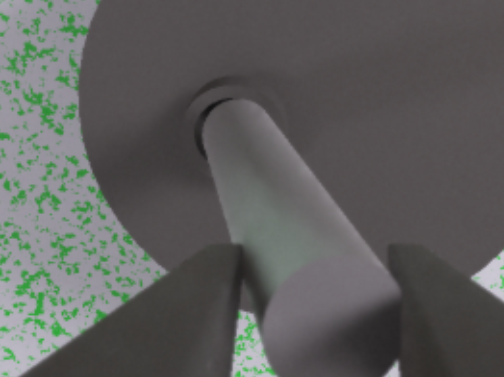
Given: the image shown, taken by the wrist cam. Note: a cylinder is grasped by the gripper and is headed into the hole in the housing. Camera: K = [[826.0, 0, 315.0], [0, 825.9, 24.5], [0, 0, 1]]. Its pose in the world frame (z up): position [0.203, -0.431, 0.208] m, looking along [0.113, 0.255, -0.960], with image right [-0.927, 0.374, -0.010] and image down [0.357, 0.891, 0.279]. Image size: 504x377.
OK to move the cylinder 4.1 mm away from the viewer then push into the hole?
No. Swing the cylinder's tail end 9° to the left and 14° away from the viewer, pivoting on its leading end. Then make that move, and slide it straight in.

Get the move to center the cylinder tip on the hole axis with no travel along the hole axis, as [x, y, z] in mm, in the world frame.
[3.1, 2.8, 0.0]

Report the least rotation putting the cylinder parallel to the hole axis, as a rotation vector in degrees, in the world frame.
[-6, 15, 0]

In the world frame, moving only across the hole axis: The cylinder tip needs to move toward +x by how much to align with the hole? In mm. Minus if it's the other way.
3.1

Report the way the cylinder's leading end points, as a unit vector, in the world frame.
[0.27, 0.11, -0.96]

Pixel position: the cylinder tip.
(237, 133)

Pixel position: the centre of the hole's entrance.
(233, 135)

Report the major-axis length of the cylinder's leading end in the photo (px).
71

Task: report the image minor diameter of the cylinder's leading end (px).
68

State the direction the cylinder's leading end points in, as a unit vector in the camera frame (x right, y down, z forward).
[-0.20, -0.08, 0.98]

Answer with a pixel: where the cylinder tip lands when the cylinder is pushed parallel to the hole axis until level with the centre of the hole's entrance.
(241, 119)
